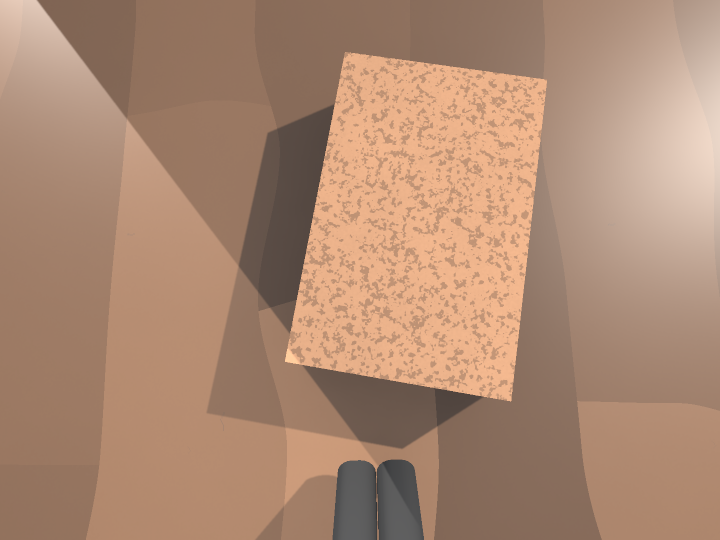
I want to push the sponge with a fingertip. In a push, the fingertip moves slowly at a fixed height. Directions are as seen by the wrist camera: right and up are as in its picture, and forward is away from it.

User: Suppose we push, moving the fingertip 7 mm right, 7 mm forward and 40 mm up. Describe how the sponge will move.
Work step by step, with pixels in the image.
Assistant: The push goes from (376, 468) to (398, 333).
In the image, it goes mostly up.
The center of mass is at (417, 226). Projected to the push's height, it's at (416, 230).
The push's line passes through the center of mass.
Pushing up, through the center of mass, slides it with almost no turn.
Answer: It slides along with almost no turn.
